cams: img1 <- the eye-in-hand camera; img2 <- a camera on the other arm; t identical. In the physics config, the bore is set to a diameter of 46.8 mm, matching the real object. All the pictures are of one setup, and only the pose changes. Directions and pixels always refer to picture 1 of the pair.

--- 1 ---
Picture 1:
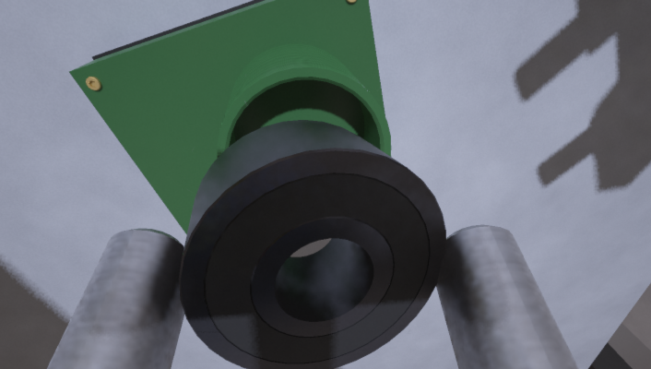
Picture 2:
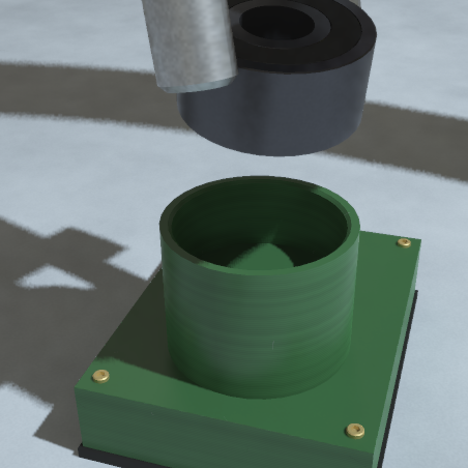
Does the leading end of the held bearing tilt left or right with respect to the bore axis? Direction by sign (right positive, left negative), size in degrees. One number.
-8
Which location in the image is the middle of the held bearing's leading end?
(301, 224)

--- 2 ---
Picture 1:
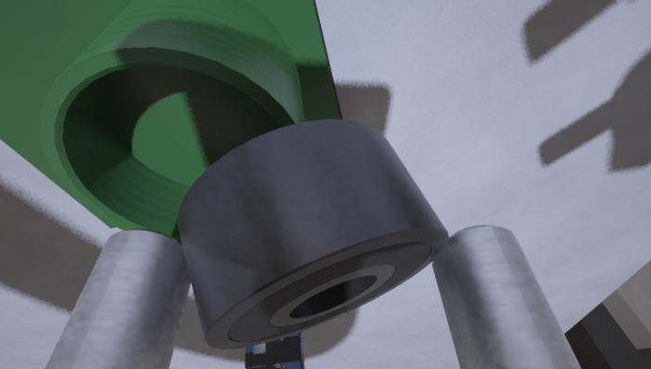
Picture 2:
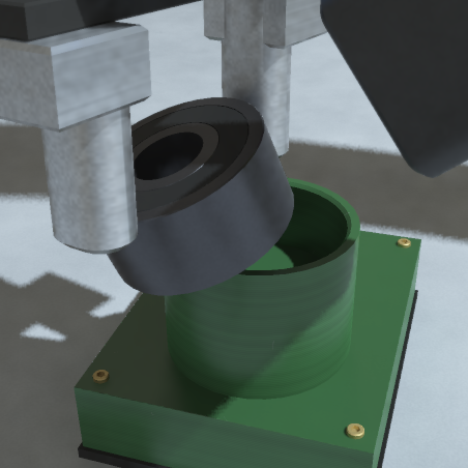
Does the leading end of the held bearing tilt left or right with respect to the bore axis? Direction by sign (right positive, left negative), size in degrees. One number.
-19
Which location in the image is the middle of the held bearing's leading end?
(294, 205)
